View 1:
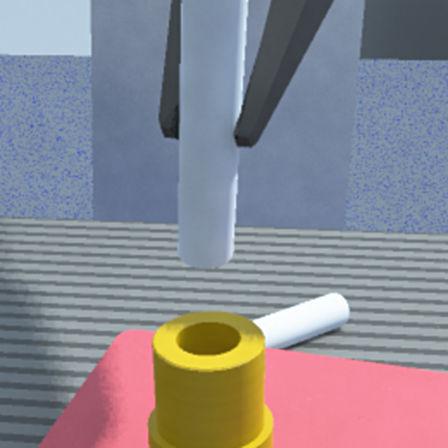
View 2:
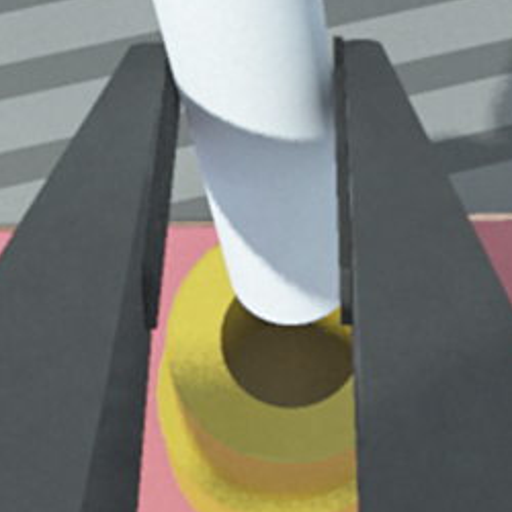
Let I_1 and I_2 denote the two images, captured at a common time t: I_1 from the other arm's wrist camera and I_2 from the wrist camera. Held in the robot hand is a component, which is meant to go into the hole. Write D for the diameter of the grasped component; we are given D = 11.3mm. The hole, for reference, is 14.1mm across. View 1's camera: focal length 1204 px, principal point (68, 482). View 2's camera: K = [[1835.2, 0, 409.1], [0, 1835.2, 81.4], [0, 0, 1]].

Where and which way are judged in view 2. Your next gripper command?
Tilt the component's rear end 6.5 degrees to the right and 9.4 degrees toward the bottom of the picture, pivoting on its tip. Then guide it straight in.
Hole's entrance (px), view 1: (208, 338)
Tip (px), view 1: (205, 255)
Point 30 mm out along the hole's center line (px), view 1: (205, 210)
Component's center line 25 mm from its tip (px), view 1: (209, 151)
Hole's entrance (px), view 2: (291, 337)
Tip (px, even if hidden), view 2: (295, 270)
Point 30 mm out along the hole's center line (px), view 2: (297, 246)
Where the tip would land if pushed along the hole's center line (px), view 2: (291, 329)
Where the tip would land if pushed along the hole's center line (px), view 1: (207, 340)
